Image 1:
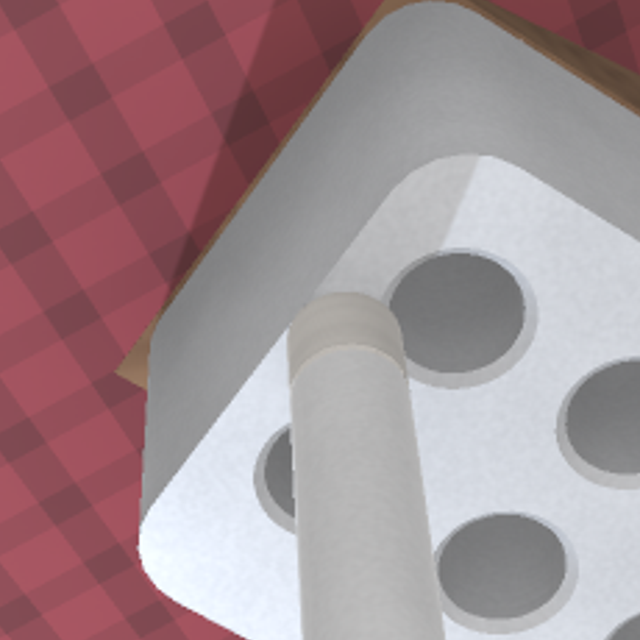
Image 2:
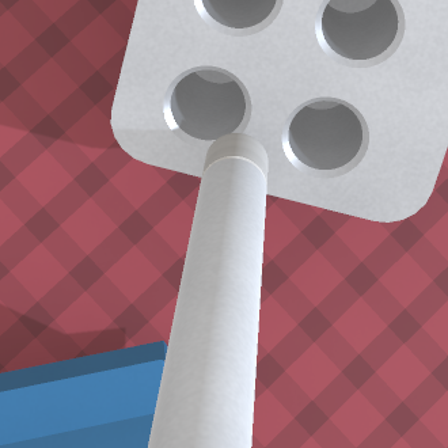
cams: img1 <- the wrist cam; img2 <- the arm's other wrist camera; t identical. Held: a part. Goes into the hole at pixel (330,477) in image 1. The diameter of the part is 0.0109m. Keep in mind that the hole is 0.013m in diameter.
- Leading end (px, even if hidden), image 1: (343, 337)
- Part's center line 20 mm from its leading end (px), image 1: (354, 450)
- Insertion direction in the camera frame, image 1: [0.00, -0.50, 0.87]
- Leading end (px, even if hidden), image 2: (237, 159)
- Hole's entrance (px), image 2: (325, 138)
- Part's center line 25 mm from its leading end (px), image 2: (228, 225)
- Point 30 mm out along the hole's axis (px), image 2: (331, 216)
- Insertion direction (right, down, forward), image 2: [0.00, -0.28, 0.96]
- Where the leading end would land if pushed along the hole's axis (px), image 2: (237, 159)
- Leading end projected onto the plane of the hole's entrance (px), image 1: (343, 336)
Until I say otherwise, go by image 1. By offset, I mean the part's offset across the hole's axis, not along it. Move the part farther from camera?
Yes
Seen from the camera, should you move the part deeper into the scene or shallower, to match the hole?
Deeper
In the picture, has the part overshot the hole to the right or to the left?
It has overshot to the right.
